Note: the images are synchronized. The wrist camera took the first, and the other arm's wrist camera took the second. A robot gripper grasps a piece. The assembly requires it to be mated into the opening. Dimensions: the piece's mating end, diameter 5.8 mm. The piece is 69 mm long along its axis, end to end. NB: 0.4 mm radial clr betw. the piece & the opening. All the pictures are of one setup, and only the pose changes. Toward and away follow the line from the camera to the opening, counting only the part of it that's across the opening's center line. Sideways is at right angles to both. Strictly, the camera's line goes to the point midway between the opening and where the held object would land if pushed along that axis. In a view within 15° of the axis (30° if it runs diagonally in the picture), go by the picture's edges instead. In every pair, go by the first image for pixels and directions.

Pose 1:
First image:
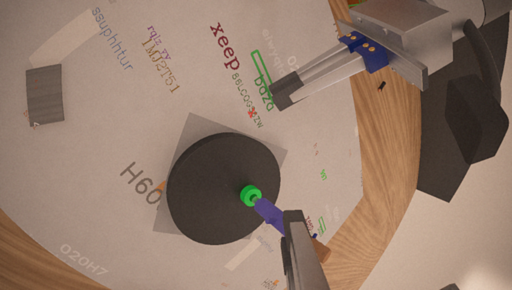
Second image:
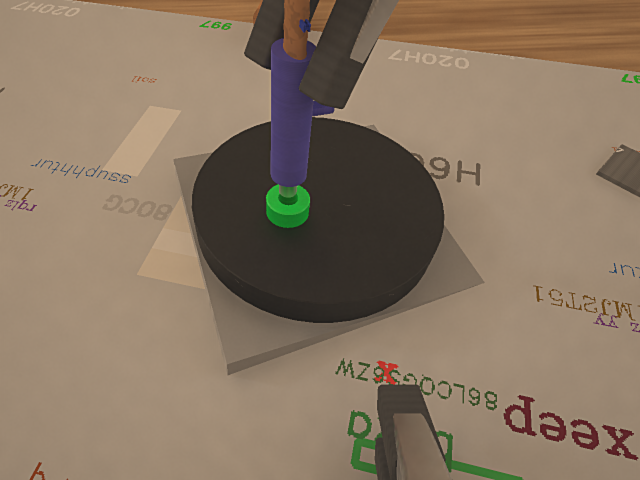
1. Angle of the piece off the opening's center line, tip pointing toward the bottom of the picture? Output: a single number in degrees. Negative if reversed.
0.6
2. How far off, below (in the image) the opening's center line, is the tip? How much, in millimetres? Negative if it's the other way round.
0.2
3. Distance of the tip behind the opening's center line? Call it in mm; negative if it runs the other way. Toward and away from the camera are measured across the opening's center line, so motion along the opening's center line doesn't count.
0.3
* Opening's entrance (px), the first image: (253, 197)
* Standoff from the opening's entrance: 2.8 mm

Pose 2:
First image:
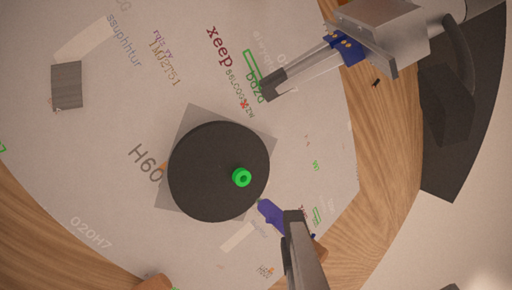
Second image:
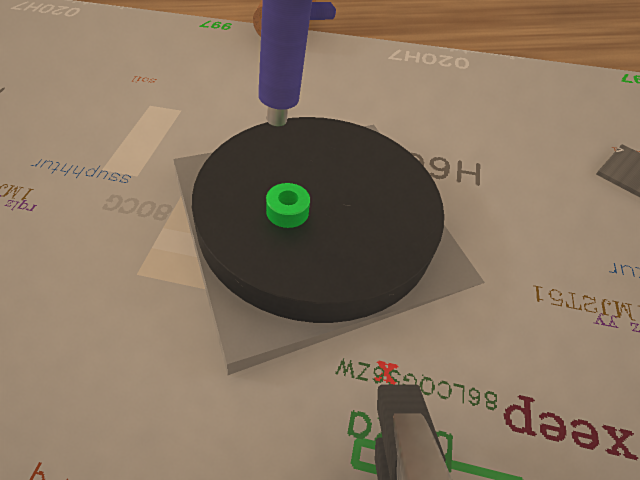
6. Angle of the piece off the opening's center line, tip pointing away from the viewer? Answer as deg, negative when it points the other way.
3.5
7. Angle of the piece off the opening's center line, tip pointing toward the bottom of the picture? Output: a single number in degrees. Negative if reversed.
0.2
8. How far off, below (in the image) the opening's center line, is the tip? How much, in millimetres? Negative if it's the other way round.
4.5
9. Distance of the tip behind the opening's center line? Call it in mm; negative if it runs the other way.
4.7
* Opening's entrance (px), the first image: (243, 178)
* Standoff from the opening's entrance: 26.8 mm

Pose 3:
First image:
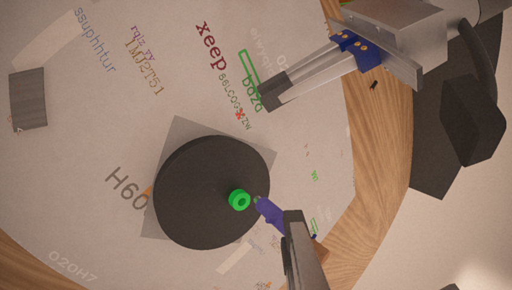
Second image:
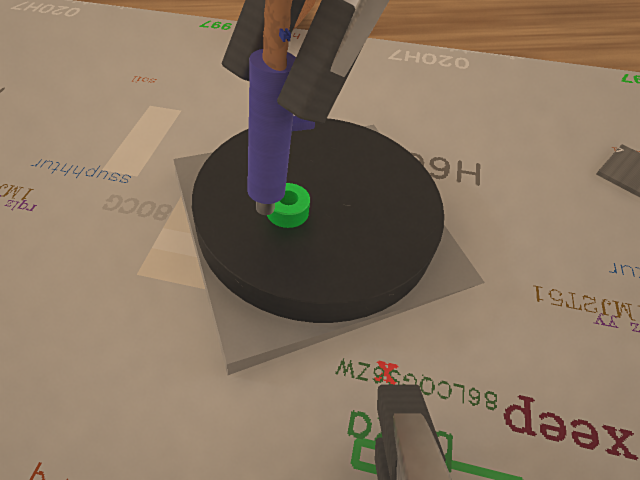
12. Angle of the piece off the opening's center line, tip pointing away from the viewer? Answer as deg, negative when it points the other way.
2.6
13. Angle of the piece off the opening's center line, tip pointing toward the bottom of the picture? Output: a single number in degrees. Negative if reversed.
-2.7
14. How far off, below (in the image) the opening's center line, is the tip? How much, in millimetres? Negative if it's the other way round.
-8.5
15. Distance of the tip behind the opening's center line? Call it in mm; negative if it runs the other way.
6.4
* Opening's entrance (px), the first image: (242, 202)
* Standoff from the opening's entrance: 2.9 mm
